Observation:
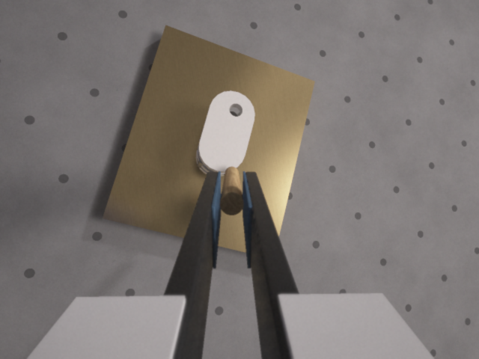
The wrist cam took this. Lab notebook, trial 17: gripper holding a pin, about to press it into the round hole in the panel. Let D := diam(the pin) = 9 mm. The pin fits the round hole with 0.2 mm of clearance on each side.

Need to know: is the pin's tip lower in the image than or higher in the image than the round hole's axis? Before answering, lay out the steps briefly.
Leading end at (231, 173), round hole at (236, 110)
Gap along the axis ≈ 3.4 mm
Pushed straight in, it lands at (230, 173)
Its miss has a component of 63.9 px down in the image
Scale that way ≈ 1.44 px/mm
Offset = 63.9 / 1.44 = 44.4 mm
Final answer: Lower
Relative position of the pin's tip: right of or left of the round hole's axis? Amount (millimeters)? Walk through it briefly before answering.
Leading end at (231, 173), round hole at (236, 110)
Gap along the axis ≈ 3.4 mm
Pushed straight in, it lands at (230, 173)
Its miss has a component of 5.1 px left
Scale that way ≈ 1.44 px/mm
Offset = 5.1 / 1.44 = 3.5 mm
Final answer: 3.5 mm left
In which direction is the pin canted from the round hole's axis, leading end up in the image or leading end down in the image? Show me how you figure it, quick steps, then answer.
Leading end at (231, 173)
50 mm back along its center line: (231, 188)
If it were straight, that would be at (250, 161)
The difference has a component of 26.4 px down in the image
At about 2.07 px/mm, that's 26.4 / 2.07 = 12.8 mm
Its tail end leans asin(12.8 / 50) = 15° that way, so its leading end points up in the image
Final answer: Up
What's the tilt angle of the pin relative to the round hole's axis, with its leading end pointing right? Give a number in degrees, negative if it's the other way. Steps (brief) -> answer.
Leading end at (231, 173)
50 mm back along its center line: (231, 188)
If it were straight, that would be at (250, 161)
The difference has a component of 18.1 px left
At about 2.03 px/mm, that's 18.1 / 2.03 = 8.9 mm
Its tail end leans asin(8.9 / 50) = 10° that way, so its leading end points right
Final answer: 10
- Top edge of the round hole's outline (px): (236, 103)
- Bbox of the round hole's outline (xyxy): [229, 103, 242, 116]
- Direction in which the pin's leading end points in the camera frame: [-0.03, -0.17, 0.99]
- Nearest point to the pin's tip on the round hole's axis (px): (237, 108)
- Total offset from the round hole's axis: 44.4 mm
